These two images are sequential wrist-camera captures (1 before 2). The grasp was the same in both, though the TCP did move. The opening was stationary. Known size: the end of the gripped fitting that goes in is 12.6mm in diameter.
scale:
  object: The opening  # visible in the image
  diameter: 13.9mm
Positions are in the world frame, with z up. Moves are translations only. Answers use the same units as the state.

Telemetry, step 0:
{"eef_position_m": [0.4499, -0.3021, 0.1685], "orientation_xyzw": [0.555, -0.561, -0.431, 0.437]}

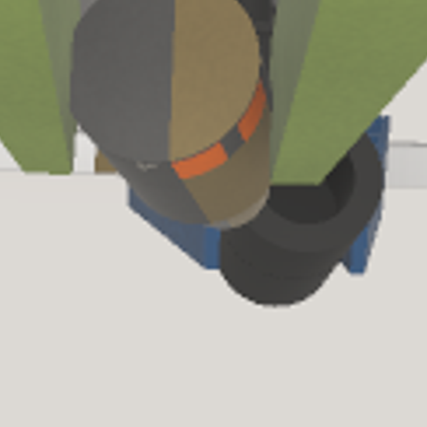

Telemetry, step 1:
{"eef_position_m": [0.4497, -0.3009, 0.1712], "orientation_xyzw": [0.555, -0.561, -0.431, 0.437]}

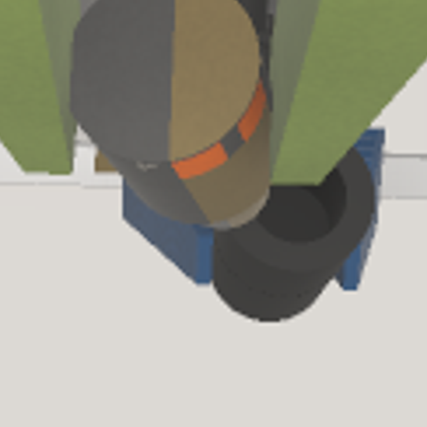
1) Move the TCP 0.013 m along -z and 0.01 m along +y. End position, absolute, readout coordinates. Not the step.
[0.4497, -0.2909, 0.1582]
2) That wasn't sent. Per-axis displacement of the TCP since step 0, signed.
[-0.0002, 0.0012, 0.0027]
